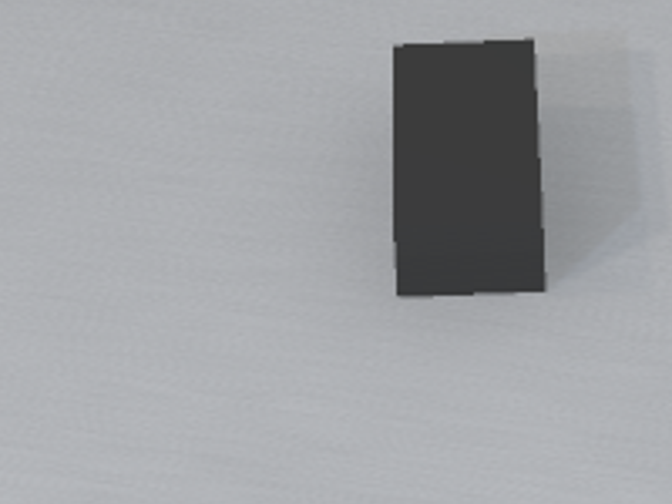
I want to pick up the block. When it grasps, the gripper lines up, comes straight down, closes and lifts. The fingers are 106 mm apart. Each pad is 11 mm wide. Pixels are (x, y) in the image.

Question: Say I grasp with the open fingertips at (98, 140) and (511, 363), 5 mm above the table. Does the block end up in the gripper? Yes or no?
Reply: No
